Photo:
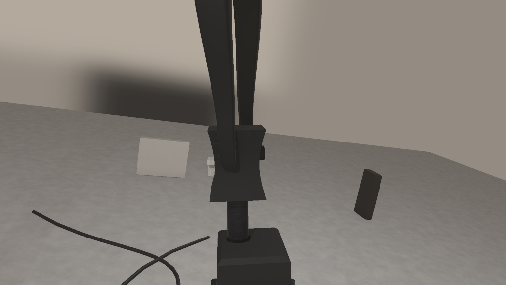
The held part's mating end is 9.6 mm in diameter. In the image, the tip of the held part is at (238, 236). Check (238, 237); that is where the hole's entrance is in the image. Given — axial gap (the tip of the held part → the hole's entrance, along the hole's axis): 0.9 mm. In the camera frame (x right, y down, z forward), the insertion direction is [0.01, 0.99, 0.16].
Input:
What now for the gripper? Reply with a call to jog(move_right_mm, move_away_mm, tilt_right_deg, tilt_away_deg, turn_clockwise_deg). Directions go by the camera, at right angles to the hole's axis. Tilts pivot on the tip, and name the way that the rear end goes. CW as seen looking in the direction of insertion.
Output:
jog(0.1, 0.3, 0, 0, 0)
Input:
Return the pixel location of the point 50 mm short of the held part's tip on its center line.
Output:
(236, 128)
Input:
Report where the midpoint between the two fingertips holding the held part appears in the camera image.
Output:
(238, 158)
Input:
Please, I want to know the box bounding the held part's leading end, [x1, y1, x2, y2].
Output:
[228, 232, 247, 240]
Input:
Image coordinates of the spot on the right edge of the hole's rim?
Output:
(250, 237)
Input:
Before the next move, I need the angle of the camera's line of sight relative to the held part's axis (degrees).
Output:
67°
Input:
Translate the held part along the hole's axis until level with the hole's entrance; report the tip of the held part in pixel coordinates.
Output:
(238, 237)
